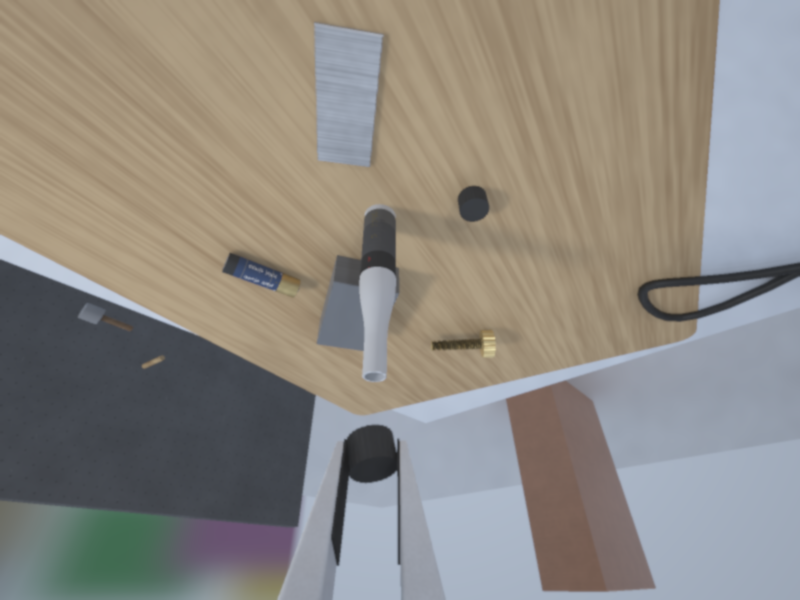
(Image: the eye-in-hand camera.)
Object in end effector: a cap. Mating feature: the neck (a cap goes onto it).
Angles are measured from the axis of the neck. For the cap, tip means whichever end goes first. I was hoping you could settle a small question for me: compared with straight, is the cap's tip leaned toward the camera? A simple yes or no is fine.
No
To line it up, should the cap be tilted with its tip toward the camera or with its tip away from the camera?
Tilt it 15° with its tip toward the camera.
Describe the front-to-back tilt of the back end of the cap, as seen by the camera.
Leaning toward the camera
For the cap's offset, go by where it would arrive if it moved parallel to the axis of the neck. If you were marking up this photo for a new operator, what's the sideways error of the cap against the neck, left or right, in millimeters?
Left, 1 mm
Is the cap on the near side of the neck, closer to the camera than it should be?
Yes
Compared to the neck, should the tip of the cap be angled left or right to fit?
Right.
